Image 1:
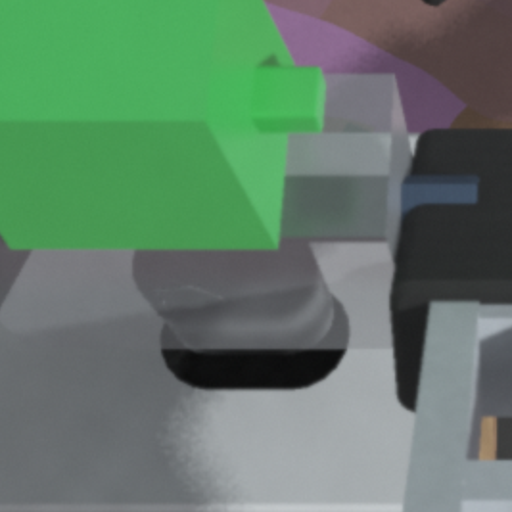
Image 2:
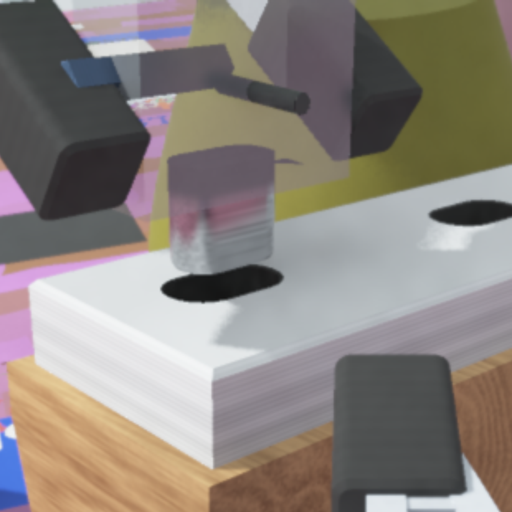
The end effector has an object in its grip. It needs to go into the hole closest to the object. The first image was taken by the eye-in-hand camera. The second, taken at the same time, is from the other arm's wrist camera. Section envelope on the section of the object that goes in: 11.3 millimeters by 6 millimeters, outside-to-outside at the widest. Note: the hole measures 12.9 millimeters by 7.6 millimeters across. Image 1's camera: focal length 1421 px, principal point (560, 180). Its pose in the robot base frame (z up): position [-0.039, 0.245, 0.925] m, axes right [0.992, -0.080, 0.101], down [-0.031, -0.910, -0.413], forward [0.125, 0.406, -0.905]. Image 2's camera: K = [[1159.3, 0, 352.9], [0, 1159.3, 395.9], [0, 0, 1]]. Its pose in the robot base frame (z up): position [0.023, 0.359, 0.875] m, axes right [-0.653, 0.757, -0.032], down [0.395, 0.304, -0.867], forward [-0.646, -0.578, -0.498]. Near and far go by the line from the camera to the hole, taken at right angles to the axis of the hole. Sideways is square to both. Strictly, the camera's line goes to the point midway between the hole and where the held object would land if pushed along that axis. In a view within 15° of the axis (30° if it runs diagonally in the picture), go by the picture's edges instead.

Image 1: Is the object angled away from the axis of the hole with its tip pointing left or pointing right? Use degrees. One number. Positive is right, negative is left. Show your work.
Tip at (254, 314)
30 mm back along its center line: (136, 119)
If it were straight, that would be at (136, 118)
The difference has a component of 0.3 px left
At about 20.43 px/mm, that's 0.3 / 20.43 = 0.0 mm
Its back end leans asin(0.0 / 30) = 0° that way
Answer: 0
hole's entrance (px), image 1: (255, 334)
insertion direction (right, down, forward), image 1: [0.00, 0.41, 0.91]
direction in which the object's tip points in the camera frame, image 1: [0.00, 0.41, 0.91]
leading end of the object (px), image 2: (223, 258)
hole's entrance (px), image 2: (223, 282)
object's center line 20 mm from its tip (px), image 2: (221, 50)
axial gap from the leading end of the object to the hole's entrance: 2.7 mm
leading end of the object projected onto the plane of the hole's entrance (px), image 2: (223, 284)
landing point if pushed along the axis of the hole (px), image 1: (261, 327)
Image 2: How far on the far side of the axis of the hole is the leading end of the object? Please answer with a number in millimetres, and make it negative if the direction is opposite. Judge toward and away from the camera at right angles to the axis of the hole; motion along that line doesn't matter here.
-0.7
